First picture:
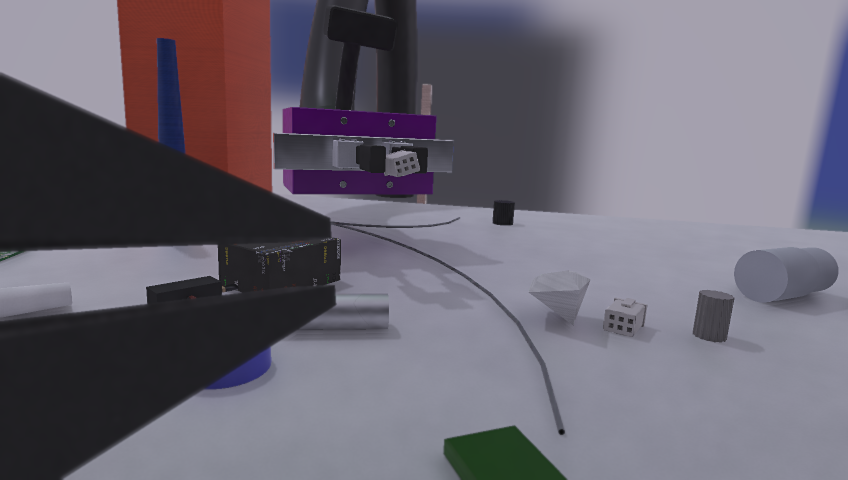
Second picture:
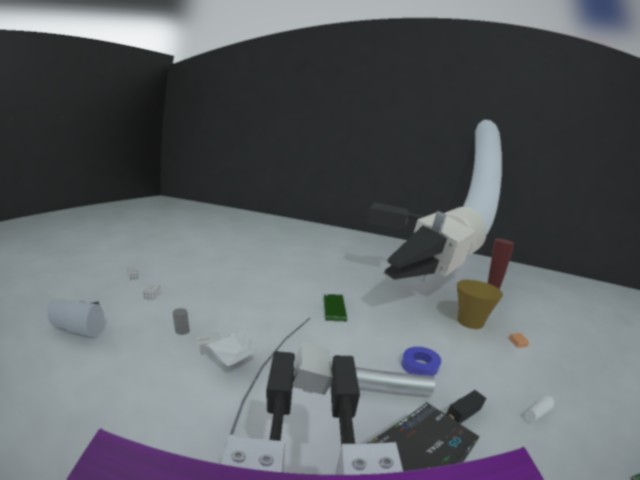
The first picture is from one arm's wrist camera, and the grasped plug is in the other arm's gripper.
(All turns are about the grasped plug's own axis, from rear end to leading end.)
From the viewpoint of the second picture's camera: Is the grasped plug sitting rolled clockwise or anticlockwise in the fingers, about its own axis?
clockwise
